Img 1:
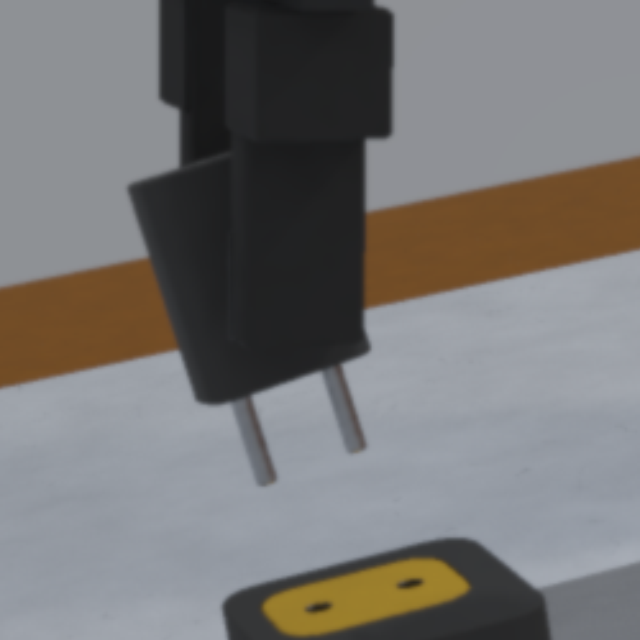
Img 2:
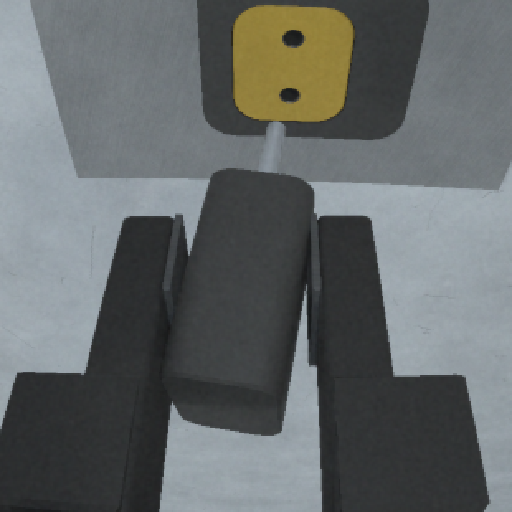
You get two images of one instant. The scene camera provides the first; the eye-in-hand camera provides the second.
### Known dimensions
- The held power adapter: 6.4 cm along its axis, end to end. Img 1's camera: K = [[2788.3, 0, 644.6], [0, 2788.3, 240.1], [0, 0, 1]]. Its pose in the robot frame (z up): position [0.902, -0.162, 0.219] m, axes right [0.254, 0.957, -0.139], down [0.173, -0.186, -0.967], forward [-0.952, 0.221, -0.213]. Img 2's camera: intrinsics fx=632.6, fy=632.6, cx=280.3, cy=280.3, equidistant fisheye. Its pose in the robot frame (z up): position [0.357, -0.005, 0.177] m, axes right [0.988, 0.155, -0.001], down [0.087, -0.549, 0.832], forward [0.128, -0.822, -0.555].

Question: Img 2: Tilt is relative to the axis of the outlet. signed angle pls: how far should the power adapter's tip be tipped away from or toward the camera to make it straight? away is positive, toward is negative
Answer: +6°
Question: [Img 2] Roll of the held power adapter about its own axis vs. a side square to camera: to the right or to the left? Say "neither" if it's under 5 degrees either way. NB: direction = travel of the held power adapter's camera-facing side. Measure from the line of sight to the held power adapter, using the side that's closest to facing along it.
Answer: Left
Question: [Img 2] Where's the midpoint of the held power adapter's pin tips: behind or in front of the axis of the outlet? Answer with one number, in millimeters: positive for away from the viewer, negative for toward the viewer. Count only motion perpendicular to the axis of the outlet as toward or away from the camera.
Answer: 4.9
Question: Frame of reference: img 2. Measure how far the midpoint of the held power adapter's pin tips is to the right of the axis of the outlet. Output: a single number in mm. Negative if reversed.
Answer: -3.6
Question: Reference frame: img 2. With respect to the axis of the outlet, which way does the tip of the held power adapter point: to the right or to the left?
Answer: Right
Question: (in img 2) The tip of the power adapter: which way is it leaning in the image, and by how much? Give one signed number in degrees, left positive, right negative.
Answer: -9°
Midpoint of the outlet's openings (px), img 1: (364, 595)
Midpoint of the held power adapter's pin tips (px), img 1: (313, 467)
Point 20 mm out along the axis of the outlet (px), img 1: (348, 499)
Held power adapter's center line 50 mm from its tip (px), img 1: (235, 225)
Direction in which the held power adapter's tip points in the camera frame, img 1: [0.29, 0.95, 0.10]
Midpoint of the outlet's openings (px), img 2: (291, 68)
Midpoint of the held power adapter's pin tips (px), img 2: (277, 152)
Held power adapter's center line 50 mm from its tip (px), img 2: (237, 345)
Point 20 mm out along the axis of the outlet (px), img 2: (292, 117)
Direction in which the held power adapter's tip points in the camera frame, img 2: [0.16, -0.87, 0.46]
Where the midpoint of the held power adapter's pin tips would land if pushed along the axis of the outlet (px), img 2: (278, 82)
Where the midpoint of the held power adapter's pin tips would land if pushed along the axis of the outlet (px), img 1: (335, 597)
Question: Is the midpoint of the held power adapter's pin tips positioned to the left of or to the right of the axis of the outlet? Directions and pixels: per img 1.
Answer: Left
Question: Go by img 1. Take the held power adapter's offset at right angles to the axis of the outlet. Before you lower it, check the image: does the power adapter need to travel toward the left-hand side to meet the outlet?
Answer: No
